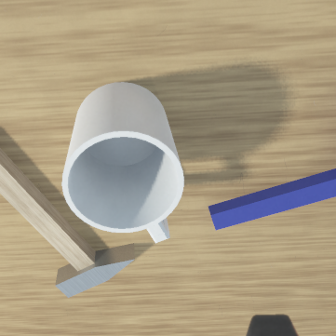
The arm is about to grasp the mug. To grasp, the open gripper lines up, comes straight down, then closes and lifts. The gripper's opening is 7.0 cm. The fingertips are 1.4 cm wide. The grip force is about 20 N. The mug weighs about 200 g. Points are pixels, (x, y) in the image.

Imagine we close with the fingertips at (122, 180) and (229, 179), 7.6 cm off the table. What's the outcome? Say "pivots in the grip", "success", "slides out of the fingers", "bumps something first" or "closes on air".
success
